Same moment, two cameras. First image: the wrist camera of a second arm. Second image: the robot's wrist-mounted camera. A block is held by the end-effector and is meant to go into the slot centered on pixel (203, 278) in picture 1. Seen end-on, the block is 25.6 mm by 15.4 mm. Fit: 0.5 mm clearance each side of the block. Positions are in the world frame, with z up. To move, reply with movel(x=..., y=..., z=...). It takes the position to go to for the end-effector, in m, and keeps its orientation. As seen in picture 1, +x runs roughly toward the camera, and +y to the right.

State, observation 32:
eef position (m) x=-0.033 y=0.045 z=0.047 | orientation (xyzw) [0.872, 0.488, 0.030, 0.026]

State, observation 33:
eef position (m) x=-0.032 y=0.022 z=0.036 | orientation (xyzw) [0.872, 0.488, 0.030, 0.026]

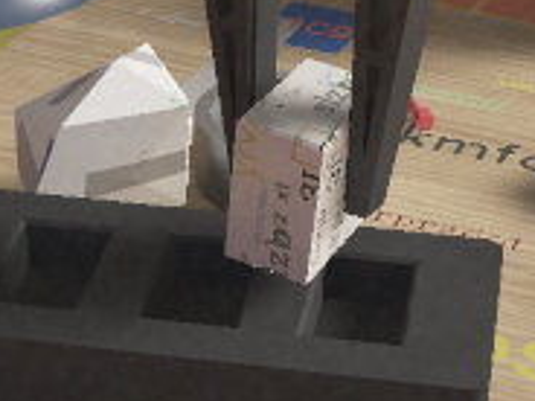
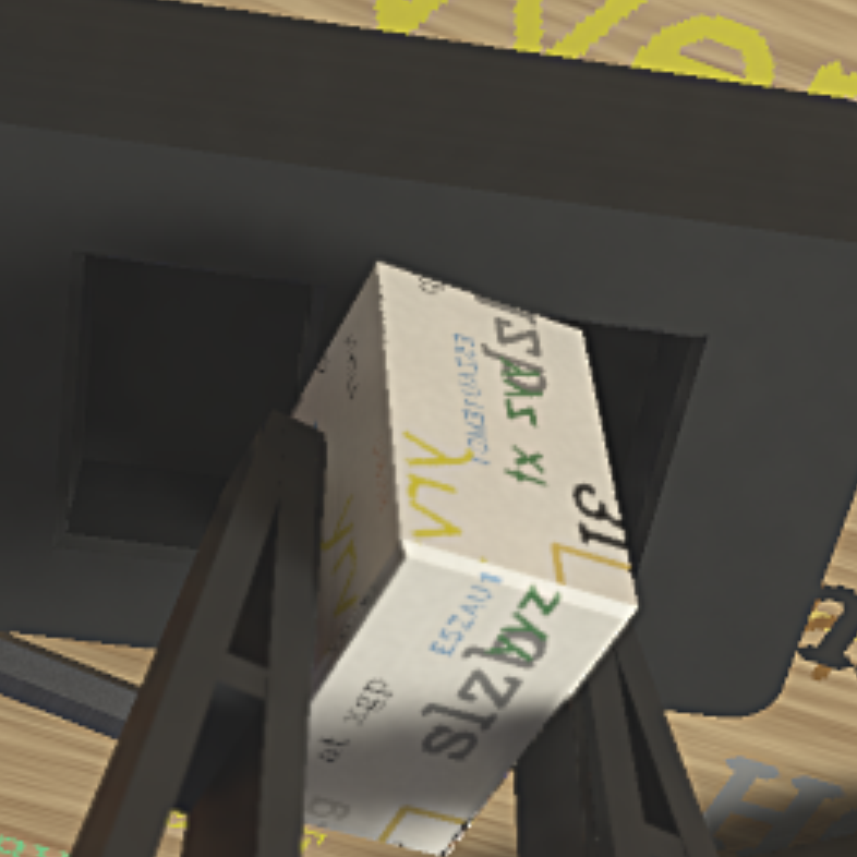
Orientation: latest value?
[0.872, 0.488, 0.030, 0.026]

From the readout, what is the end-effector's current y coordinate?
0.022 m

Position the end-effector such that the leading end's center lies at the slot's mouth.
movel(x=-0.028, y=0.005, z=0.030)

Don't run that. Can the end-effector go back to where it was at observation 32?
movel(x=-0.033, y=0.045, z=0.047)
